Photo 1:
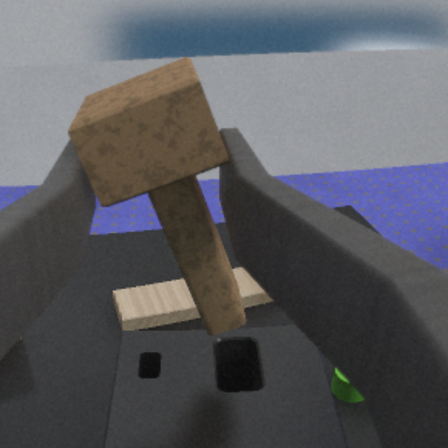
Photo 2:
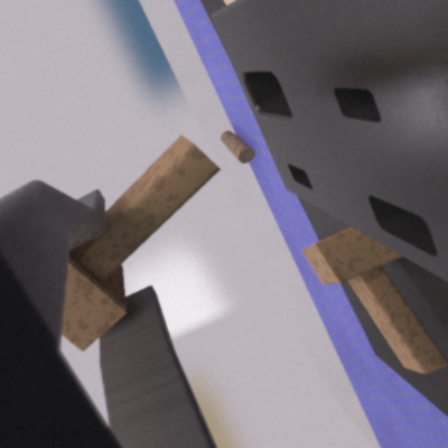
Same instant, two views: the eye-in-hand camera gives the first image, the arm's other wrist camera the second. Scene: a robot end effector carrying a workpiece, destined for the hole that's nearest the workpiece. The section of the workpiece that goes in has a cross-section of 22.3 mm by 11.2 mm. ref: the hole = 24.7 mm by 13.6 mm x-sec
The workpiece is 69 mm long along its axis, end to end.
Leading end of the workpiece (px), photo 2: (199, 150)
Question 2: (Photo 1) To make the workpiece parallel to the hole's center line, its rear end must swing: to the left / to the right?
Right
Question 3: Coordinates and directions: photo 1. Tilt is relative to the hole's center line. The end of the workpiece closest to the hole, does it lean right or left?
It leans right.
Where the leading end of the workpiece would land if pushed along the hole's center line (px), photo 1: (220, 366)
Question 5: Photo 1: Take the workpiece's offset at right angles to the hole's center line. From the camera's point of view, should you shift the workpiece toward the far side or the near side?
The far side
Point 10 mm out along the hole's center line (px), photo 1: (239, 339)
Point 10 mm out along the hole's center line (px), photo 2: (232, 112)
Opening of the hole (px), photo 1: (238, 362)
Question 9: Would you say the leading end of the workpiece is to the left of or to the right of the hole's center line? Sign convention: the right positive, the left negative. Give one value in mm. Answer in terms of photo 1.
-5
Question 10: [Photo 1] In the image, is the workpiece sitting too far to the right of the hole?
No
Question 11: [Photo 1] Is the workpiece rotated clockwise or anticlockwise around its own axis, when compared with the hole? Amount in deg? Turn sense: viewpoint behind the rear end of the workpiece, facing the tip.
Anticlockwise, 2°
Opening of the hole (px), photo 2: (265, 94)
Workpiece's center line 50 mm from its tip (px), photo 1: (161, 155)
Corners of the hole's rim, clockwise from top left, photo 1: (214, 339), (255, 337), (264, 388), (218, 391)
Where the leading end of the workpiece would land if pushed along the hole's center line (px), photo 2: (274, 112)
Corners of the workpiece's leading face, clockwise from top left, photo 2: (180, 133), (193, 143), (222, 170), (204, 157)
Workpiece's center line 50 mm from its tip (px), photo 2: (87, 261)
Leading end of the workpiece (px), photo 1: (223, 307)
